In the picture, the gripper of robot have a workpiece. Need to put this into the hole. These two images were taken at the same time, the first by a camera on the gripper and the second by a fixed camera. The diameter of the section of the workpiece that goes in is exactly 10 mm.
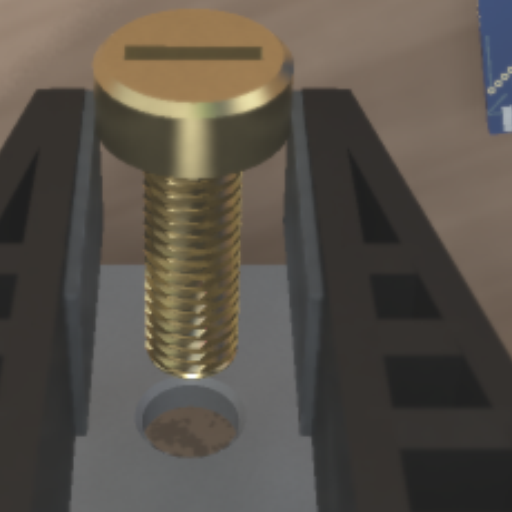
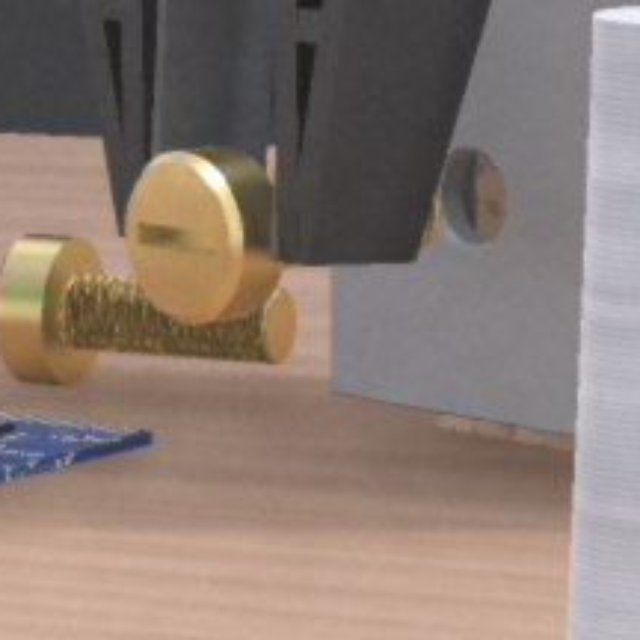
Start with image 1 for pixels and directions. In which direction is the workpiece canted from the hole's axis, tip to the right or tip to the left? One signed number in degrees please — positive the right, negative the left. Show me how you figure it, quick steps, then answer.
Tip at (192, 348)
30 mm back along its center line: (193, 111)
If it were straight, that would be at (191, 110)
The difference has a component of 1.3 px to the right
At about 10.4 px/mm, that's 1.3 / 10.4 = 0.1 mm
Its rear end leans asin(0.1 / 30) = 0° that way
Answer: 0
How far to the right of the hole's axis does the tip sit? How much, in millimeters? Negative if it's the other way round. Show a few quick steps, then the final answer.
Tip at (192, 348), hole at (190, 415)
Gap along the axis ≈ 9.6 mm
Pushed straight in, it lands at (192, 415)
Its miss has a component of 1.7 px to the right
Scale that way ≈ 9.17 px/mm
Offset = 1.7 / 9.17 = 0.2 mm
Answer: 0.2
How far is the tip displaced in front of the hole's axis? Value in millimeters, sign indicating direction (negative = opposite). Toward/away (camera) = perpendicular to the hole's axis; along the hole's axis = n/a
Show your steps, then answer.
Image 1: tip at (192, 348), hole at (190, 415)
Image 2: tip at (410, 207), hole at (469, 199)
Let g be the gap along the axis, d the offset away from image 1's camera, and s the offset to the right in image 1
s ≈ 0.2 mm
In image 1 it looks 6.7 mm out along the axis: 0.7 g + 0.71 d = 6.7
In image 2 it looks -0.1 mm across the axis (down is positive): 0.98 d - 0.2 s = -0.1
Solving: g = 9.6 mm, d = -0.1 mm
Answer: 0.1
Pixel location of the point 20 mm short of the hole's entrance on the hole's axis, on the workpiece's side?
(190, 270)
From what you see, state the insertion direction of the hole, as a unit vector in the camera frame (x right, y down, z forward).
[0.00, 0.89, 0.46]
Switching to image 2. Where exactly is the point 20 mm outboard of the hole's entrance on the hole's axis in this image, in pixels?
(347, 217)
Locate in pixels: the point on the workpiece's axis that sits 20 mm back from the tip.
(285, 224)
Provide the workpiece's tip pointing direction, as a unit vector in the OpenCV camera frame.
[0.71, -0.22, 0.67]
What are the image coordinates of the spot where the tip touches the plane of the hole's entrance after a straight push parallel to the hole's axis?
(468, 199)
